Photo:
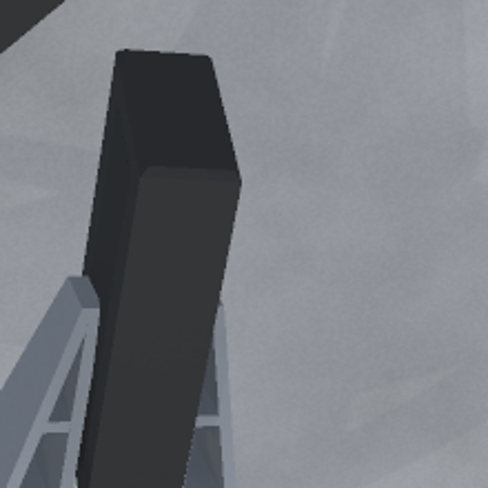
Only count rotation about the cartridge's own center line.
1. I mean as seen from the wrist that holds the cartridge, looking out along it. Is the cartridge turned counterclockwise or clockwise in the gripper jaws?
counterclockwise
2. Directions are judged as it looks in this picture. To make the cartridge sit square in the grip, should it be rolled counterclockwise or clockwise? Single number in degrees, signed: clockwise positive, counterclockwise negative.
-9
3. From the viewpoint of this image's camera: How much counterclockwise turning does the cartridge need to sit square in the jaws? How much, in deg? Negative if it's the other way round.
9
